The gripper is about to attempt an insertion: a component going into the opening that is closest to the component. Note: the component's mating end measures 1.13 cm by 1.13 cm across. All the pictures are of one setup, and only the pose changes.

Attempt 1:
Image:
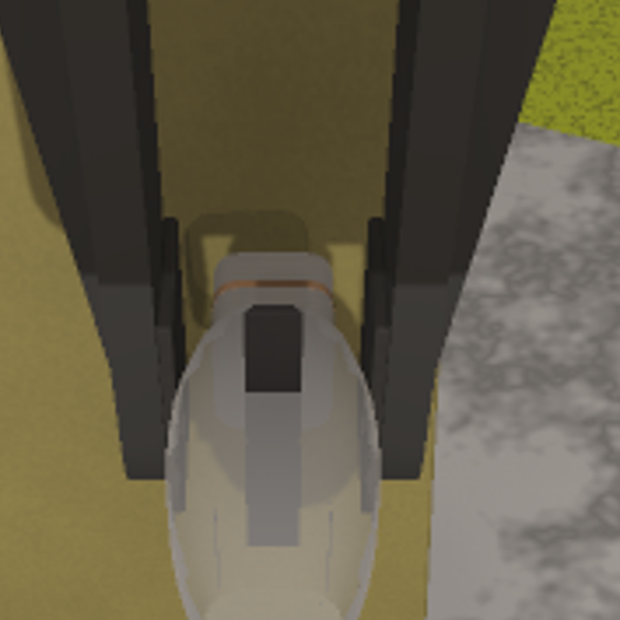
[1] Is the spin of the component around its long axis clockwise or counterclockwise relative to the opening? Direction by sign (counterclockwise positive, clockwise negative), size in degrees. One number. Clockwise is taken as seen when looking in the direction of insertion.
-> -4
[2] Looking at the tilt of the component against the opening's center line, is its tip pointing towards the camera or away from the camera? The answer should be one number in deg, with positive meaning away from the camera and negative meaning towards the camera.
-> 0
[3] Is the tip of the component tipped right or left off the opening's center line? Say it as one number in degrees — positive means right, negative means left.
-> 0
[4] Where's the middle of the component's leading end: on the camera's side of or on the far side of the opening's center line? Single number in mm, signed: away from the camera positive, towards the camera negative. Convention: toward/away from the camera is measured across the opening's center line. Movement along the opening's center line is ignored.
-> -4
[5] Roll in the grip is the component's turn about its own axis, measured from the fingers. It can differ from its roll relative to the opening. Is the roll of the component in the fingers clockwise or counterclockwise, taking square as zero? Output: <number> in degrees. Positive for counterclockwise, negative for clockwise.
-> 0
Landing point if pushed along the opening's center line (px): [273, 239]

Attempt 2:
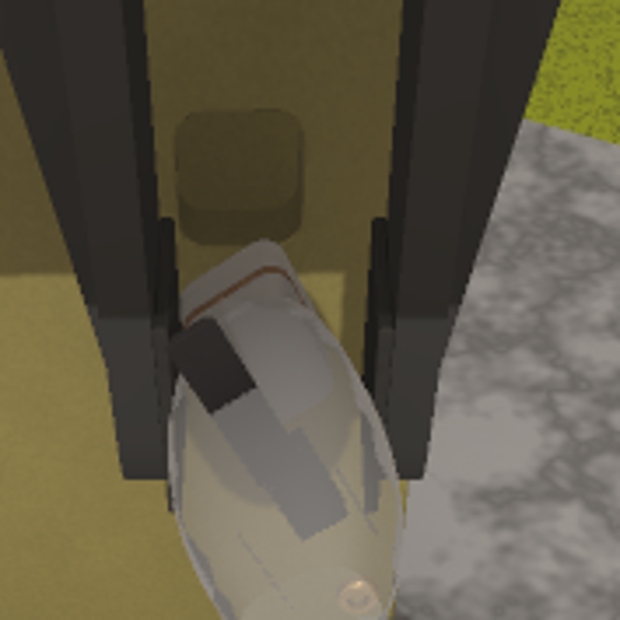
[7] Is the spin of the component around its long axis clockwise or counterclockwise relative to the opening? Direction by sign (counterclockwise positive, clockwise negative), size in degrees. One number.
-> 29
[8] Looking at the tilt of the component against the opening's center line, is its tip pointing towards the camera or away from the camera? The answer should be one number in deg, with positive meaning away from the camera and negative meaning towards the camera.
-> 1
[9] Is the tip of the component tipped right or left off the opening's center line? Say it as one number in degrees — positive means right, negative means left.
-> -4
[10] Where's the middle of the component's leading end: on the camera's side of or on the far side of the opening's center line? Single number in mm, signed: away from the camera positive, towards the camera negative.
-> 4
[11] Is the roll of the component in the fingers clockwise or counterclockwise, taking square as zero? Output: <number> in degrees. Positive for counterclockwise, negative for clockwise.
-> 29
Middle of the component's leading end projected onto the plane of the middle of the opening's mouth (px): [242, 226]

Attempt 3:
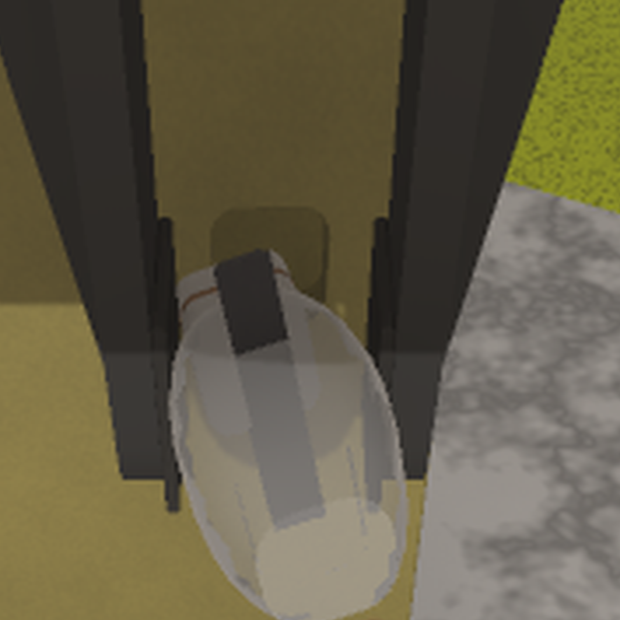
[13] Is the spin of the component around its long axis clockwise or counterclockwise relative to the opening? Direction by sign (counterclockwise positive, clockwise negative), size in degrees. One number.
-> 12
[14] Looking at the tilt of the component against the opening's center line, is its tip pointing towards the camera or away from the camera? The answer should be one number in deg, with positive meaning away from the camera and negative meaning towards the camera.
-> 8
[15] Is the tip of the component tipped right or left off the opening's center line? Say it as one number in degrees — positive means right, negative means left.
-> -9
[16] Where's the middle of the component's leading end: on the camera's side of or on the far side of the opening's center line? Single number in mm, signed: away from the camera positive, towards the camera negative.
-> -6
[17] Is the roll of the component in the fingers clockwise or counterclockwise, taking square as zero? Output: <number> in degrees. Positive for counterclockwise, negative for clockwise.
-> 13
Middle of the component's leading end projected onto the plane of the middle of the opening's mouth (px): [233, 210]

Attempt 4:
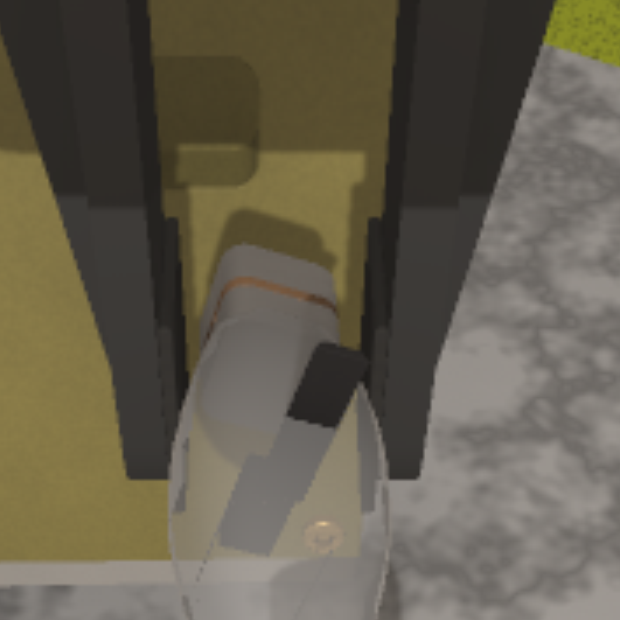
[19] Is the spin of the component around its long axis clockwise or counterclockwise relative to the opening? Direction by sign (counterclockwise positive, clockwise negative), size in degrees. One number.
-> -19
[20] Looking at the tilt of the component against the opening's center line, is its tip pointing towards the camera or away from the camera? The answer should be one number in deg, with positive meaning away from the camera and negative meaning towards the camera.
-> -3
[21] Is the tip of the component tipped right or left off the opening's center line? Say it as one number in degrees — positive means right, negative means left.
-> -1
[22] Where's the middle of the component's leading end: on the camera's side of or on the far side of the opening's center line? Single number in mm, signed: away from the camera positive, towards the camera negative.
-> 2
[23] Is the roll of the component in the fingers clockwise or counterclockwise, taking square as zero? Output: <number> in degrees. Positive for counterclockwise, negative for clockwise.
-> -19
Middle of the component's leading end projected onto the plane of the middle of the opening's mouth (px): [261, 152]
